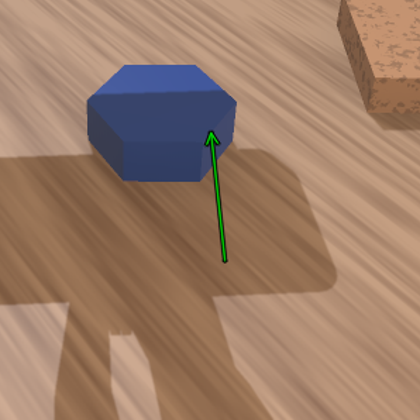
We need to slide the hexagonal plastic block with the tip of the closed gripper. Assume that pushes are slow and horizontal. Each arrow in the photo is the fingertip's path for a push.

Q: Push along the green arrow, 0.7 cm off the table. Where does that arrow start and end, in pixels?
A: From [224, 260] to [211, 132]

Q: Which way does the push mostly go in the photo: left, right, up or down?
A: up

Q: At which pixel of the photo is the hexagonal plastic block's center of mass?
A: [160, 121]

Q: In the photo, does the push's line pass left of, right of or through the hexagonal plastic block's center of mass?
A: Right of it

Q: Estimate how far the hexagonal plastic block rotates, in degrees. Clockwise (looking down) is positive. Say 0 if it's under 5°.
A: -22
